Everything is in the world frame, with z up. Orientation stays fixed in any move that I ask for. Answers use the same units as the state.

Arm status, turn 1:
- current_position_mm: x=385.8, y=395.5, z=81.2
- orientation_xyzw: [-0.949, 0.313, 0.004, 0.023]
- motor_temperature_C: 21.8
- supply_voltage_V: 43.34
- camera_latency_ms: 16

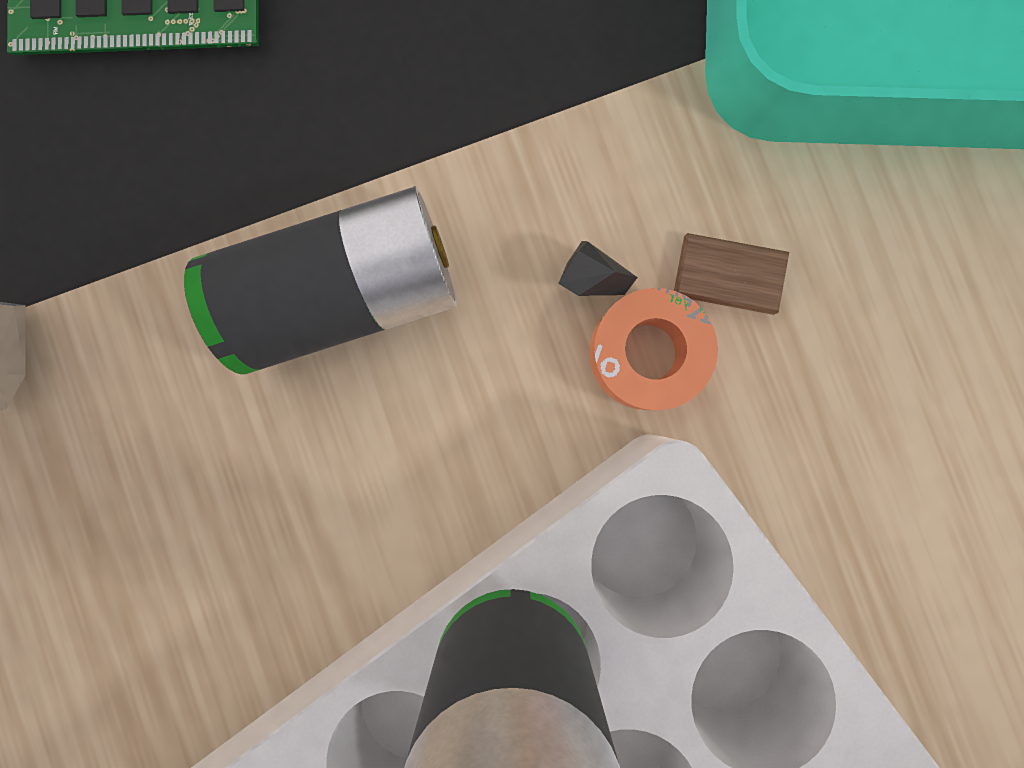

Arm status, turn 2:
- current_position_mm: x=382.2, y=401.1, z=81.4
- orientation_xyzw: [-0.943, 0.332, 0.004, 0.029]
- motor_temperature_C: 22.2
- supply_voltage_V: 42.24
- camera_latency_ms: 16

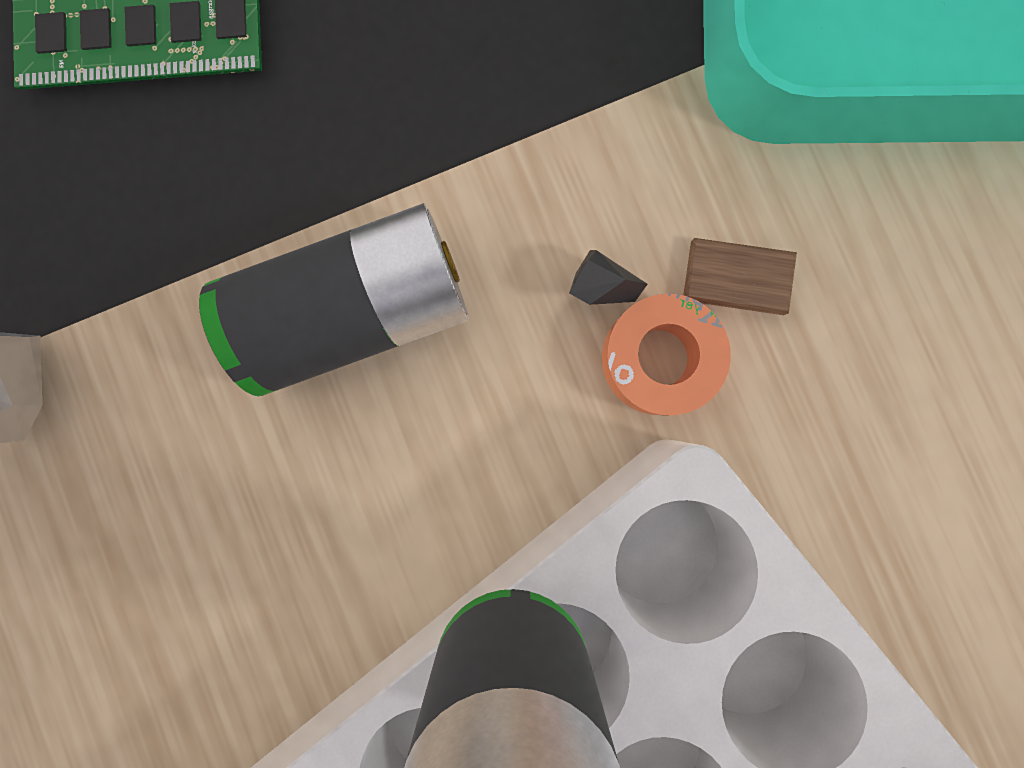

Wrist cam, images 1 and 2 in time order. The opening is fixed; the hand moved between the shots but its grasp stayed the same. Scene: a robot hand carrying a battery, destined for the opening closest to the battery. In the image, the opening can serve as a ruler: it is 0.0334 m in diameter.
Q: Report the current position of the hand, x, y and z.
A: x=382.2, y=401.1, z=81.4
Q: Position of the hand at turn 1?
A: x=385.8, y=395.5, z=81.2
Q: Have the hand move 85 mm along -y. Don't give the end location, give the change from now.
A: x=0.0, y=-85.0, z=0.0
